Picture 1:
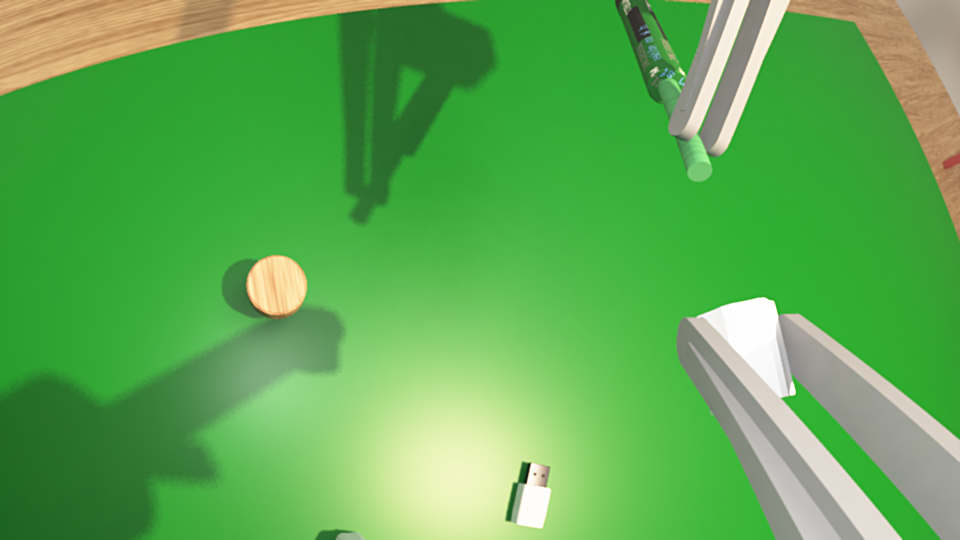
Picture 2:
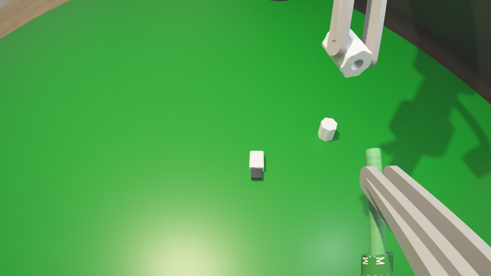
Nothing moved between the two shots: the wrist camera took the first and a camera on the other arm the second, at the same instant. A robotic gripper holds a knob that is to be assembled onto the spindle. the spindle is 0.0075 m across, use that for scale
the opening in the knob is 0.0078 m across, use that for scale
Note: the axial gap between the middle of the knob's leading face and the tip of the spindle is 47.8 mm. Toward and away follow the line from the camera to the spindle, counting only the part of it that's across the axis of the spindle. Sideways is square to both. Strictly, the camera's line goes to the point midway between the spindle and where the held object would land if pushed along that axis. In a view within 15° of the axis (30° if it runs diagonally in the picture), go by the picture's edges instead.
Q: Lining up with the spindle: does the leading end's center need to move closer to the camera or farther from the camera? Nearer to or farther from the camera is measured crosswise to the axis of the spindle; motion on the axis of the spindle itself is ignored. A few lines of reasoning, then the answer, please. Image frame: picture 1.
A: Picture 1: leading end at (731, 312), spindle at (699, 171)
Picture 2: leading end at (357, 64), spindle at (372, 150)
Let g be the gap along the axis, d the offset away from picture 1's camera, and s the offset to the right in picture 1
s ≈ -2.7 mm
In picture 1 it looks 33.1 mm out along the axis: 0.66 g + 0.75 d + 0.01 s = 33.1
In picture 2 it looks 46.0 mm out along the axis: 0.98 g - 0.04 d + 0.22 s = 46.0
Solving: g = 47.6 mm, d = 2.2 mm
Final answer: closer
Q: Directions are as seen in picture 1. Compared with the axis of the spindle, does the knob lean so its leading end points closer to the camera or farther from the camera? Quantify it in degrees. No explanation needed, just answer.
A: closer, 24 degrees
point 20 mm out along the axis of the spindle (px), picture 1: (716, 219)
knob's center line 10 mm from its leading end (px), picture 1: (741, 353)
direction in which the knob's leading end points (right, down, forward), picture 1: [-0.13, -0.93, 0.34]
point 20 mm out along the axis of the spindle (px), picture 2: (367, 110)
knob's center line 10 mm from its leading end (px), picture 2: (348, 52)
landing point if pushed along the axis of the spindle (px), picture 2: (369, 151)
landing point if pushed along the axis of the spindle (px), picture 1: (693, 179)
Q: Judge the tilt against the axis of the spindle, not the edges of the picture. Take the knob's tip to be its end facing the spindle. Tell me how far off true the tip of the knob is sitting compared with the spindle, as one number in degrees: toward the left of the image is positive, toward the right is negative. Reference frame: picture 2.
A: -23°
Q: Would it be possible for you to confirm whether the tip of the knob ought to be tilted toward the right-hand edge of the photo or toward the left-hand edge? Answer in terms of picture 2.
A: It ought to be tilted toward the left-hand edge.
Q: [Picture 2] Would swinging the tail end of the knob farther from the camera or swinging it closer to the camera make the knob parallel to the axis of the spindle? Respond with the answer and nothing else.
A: closer
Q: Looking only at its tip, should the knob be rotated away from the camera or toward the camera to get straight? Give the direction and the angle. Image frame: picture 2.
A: Away from the camera, 5°
